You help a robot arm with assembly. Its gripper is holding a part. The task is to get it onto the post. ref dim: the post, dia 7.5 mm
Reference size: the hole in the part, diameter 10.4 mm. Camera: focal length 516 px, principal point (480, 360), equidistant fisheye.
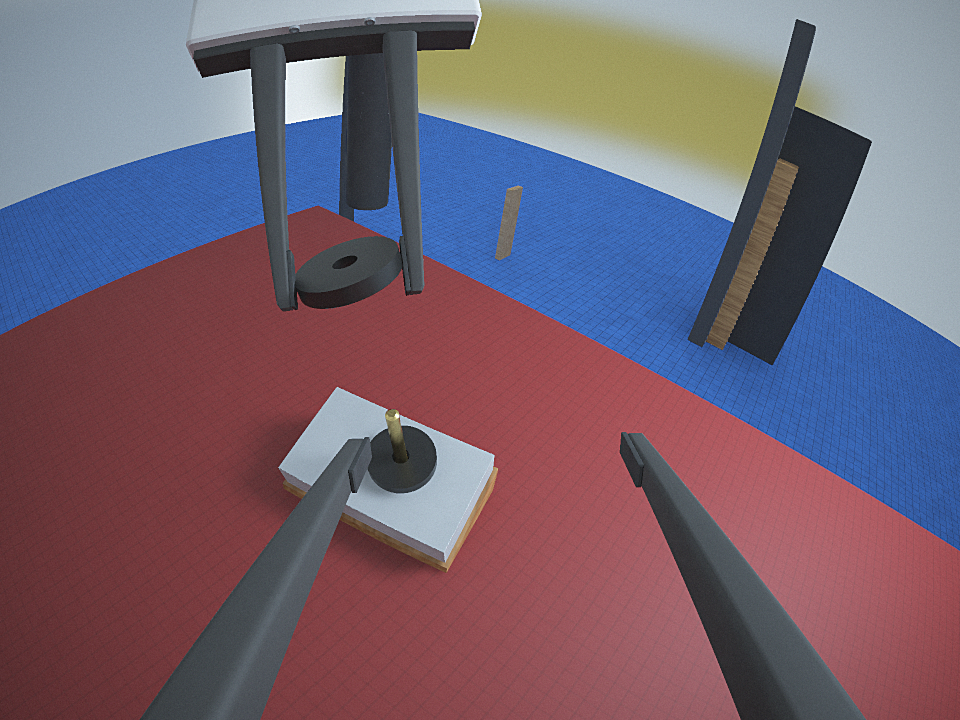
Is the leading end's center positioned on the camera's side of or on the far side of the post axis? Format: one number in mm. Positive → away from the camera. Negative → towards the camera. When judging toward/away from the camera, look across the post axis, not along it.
6.7
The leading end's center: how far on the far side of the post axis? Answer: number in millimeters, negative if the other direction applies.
6.7
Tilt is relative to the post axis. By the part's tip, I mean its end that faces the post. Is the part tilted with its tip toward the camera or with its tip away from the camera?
It's tilted 17° with its tip toward the camera.
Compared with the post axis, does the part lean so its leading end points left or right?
Right
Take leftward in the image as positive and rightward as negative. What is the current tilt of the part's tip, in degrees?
-8°
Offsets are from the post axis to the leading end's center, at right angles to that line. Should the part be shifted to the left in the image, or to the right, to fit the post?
It should be shifted to the right.
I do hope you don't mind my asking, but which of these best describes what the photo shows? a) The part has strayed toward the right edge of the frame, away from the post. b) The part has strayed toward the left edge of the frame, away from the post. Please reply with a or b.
b
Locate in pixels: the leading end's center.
(350, 278)
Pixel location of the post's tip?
(391, 413)
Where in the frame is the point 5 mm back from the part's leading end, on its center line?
(346, 267)
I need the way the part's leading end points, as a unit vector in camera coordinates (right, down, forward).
[0.19, 0.77, 0.61]
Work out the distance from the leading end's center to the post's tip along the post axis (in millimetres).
90.0 mm
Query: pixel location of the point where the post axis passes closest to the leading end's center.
(367, 286)
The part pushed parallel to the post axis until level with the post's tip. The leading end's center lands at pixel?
(378, 405)
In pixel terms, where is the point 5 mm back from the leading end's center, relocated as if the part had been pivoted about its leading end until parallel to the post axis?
(348, 268)
